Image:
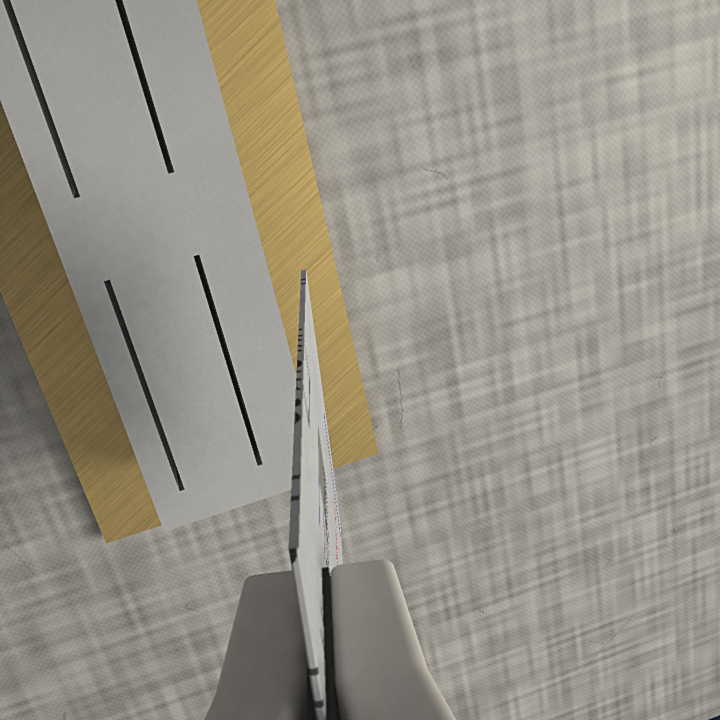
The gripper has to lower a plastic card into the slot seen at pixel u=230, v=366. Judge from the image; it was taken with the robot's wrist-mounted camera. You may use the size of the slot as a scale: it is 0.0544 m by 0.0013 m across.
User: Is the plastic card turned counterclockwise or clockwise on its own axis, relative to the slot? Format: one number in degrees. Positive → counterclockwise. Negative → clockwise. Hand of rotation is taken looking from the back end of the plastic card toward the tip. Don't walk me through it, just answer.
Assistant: -6
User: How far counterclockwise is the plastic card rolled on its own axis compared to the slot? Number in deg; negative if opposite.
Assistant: -6
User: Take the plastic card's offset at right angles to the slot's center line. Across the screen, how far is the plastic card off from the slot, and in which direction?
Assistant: 14 mm to the right
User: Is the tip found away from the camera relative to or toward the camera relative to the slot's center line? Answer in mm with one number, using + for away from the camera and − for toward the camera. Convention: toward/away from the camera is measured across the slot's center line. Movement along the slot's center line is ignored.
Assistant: -1
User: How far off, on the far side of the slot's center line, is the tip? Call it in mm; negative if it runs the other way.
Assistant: -1
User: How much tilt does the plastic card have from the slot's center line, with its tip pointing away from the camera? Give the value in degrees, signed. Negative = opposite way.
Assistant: 5
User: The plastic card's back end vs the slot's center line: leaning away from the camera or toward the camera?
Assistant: toward
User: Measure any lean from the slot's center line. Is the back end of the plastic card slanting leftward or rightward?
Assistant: It slants leftward.
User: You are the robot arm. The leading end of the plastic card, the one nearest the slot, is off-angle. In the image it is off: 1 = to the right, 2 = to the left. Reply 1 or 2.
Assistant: 1
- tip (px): [322, 403]
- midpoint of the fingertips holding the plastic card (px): [326, 625]
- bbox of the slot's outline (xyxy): [194, 258, 261, 462]
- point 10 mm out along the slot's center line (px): [236, 384]
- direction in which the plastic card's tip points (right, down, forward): [-0.05, -0.38, 0.92]
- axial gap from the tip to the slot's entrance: 35 mm
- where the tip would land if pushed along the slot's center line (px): [287, 339]
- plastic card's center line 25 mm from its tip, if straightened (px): [356, 467]
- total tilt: 12 degrees
